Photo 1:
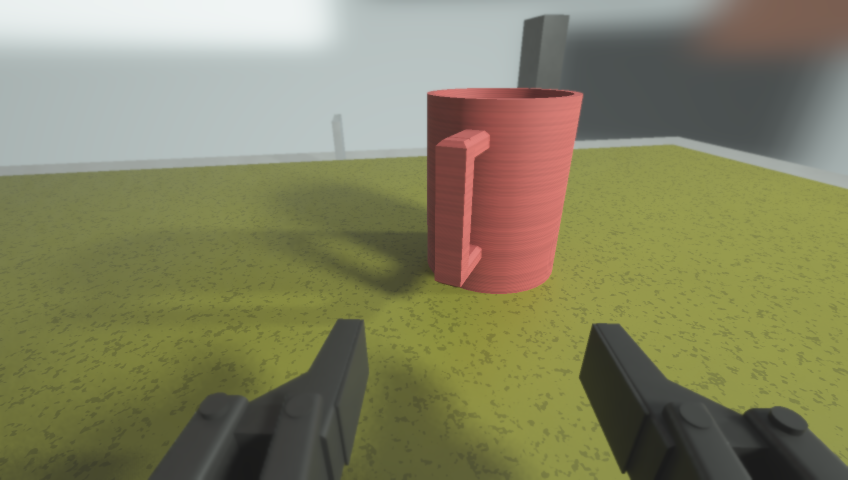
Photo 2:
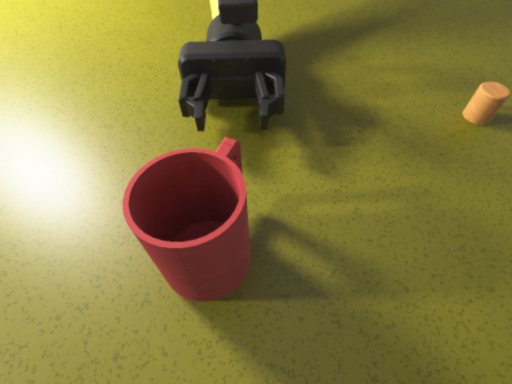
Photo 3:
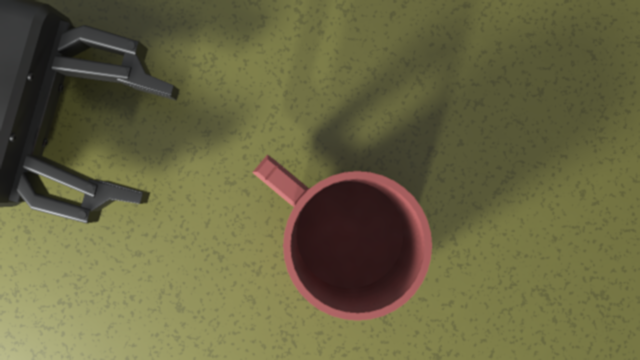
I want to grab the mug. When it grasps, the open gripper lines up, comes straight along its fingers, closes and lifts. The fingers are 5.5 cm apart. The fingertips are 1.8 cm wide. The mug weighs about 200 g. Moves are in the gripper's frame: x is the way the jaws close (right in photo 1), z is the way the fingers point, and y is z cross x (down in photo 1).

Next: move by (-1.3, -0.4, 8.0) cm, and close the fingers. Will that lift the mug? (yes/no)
yes

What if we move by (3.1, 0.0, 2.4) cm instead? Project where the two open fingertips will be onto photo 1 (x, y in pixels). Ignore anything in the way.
(480, 294) and (659, 297)

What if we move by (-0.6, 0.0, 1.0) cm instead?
(351, 322) and (549, 325)
